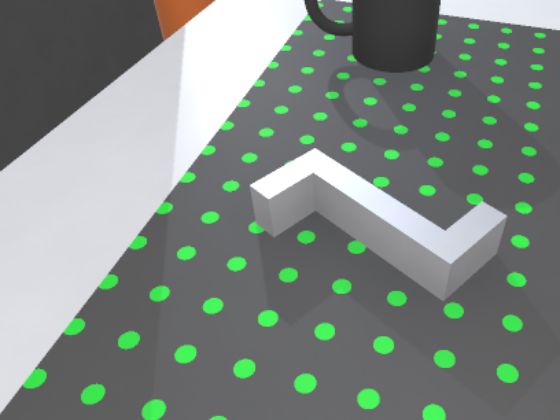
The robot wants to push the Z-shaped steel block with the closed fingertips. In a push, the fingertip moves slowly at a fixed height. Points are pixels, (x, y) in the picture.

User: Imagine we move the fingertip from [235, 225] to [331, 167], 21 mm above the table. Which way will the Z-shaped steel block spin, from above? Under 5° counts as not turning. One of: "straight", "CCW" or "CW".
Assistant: CW
